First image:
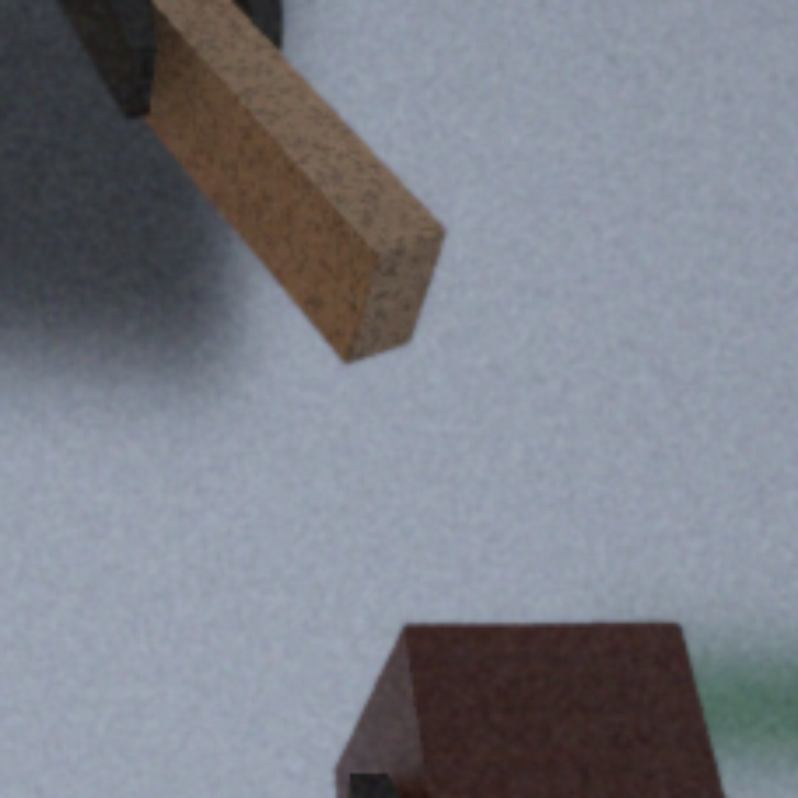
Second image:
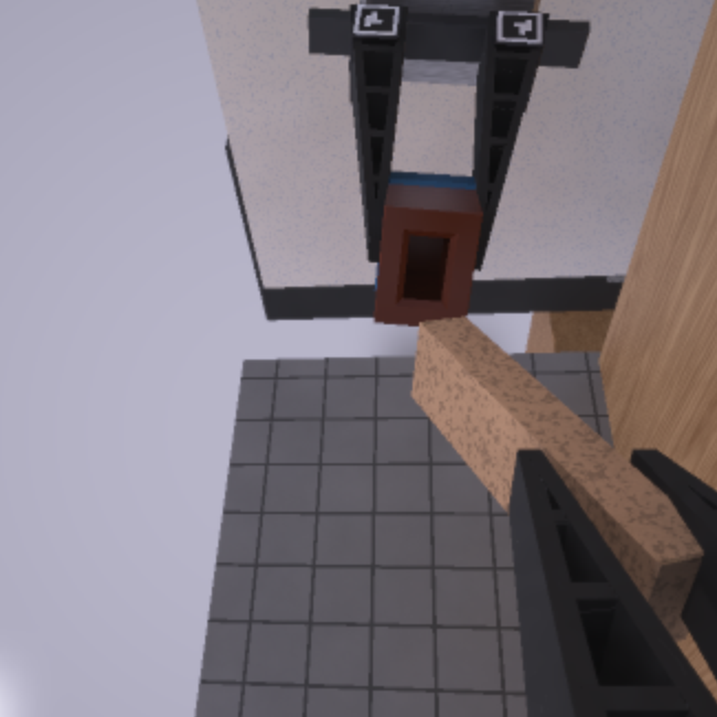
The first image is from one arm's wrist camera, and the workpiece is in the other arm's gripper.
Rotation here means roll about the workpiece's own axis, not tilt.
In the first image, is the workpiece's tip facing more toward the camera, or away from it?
toward
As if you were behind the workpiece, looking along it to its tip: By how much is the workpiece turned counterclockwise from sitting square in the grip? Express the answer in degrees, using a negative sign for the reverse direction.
-1
